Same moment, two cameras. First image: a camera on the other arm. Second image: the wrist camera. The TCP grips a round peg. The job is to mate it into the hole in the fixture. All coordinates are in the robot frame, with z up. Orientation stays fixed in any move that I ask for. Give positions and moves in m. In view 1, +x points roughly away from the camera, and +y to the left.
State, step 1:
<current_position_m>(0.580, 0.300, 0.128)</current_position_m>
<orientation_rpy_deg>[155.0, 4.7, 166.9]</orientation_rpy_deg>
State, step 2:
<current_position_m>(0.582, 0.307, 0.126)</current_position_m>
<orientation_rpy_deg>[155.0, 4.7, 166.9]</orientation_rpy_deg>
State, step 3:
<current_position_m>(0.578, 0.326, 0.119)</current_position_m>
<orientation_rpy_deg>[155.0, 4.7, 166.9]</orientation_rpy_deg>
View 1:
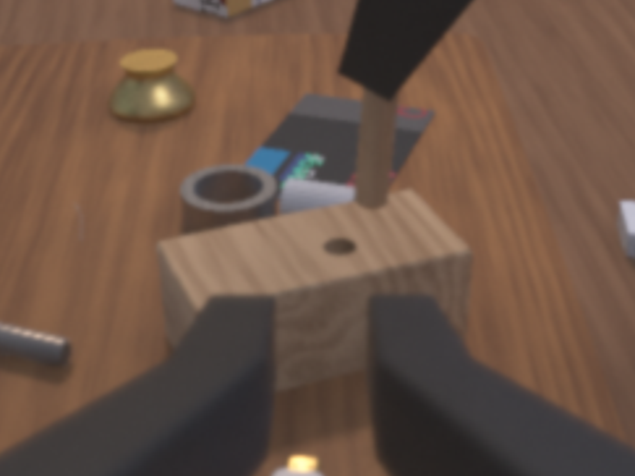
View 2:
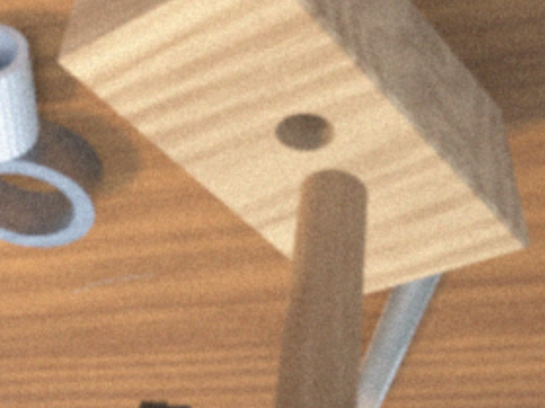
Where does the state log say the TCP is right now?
(0.578, 0.326, 0.119)
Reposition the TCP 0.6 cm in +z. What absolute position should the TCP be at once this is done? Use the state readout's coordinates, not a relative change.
(0.578, 0.326, 0.125)
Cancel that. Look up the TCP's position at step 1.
(0.580, 0.300, 0.128)
